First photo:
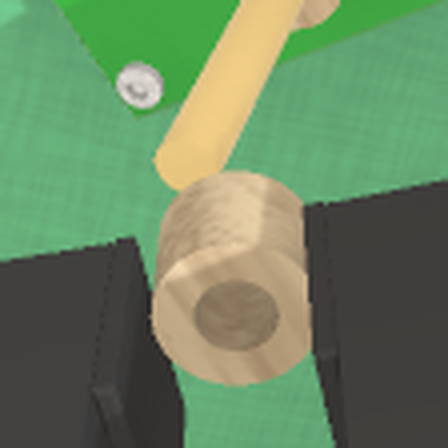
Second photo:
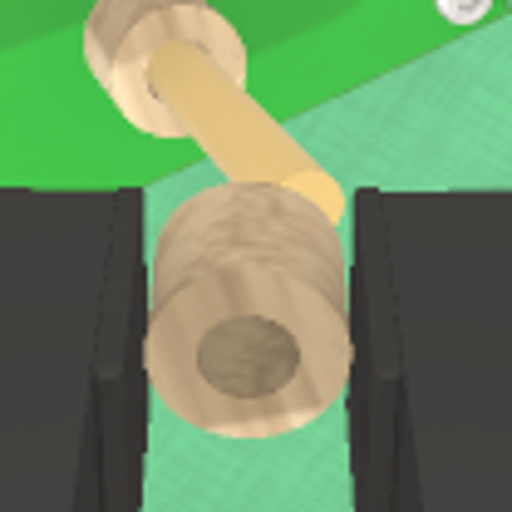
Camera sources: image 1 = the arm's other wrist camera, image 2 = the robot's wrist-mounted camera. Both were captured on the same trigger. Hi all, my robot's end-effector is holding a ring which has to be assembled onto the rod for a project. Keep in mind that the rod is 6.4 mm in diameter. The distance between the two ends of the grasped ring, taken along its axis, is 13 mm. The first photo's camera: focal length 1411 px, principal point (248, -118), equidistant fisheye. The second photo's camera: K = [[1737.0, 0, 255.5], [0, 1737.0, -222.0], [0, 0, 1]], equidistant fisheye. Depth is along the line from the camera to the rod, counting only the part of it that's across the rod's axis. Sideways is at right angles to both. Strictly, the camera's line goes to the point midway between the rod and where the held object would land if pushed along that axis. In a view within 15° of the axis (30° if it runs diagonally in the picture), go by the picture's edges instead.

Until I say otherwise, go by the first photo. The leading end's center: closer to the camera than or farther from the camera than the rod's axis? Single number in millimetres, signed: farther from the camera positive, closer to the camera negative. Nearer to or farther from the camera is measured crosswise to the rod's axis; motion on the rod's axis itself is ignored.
-4
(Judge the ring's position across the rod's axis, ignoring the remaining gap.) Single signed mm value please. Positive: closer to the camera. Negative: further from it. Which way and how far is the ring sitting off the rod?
4
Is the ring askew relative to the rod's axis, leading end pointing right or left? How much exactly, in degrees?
Left, 11°
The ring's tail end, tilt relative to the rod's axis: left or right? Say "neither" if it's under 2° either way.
Right
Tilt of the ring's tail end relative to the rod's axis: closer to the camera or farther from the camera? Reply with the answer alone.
Closer
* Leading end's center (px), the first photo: (237, 239)
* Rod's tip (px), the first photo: (186, 167)
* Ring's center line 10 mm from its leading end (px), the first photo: (236, 299)
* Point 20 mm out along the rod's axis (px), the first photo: (112, 306)
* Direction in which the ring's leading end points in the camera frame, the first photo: [0.00, -0.27, 0.96]
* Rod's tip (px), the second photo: (306, 208)
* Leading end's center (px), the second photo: (248, 260)
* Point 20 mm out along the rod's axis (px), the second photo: (404, 311)
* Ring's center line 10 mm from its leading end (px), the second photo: (248, 336)
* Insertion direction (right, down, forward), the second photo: [-0.32, -0.14, 0.94]
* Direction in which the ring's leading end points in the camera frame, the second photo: [0.00, -0.27, 0.96]
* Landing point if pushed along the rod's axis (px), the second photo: (210, 212)
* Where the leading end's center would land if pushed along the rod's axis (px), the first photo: (266, 173)
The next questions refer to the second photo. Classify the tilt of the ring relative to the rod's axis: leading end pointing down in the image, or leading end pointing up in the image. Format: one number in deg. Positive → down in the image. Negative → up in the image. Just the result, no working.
-7
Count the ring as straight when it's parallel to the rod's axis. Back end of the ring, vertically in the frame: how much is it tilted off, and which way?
7°, down
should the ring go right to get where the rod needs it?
yes
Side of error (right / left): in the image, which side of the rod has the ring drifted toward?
Left
